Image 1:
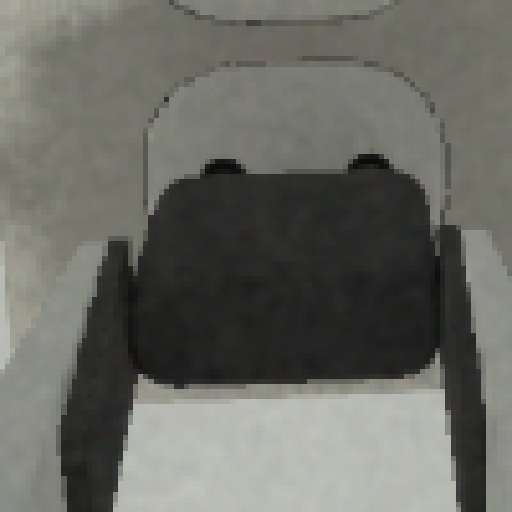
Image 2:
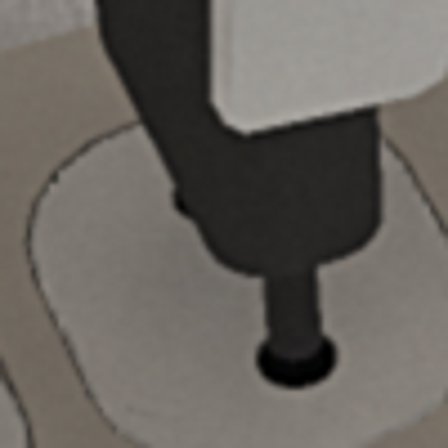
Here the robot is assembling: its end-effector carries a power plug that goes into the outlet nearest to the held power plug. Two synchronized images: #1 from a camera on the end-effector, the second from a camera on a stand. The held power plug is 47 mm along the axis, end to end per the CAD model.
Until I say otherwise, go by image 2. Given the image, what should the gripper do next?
It's lined up and straight, so push it straight in.
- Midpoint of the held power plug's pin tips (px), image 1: [296, 183]
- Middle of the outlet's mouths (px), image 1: [296, 178]
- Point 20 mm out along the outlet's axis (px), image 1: [292, 231]
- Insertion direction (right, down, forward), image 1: [-0.07, -0.28, 0.96]
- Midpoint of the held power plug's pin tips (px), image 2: [251, 259]
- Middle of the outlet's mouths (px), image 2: [253, 274]
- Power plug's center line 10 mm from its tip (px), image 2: [243, 174]
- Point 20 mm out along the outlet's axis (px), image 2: [237, 102]
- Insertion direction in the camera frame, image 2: [-0.08, 0.67, 0.74]
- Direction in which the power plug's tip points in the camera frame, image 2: [-0.08, 0.67, 0.74]
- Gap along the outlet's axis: 0.20 cm
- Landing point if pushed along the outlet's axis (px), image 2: [253, 275]
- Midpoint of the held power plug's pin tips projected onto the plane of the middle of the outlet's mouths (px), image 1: [296, 178]
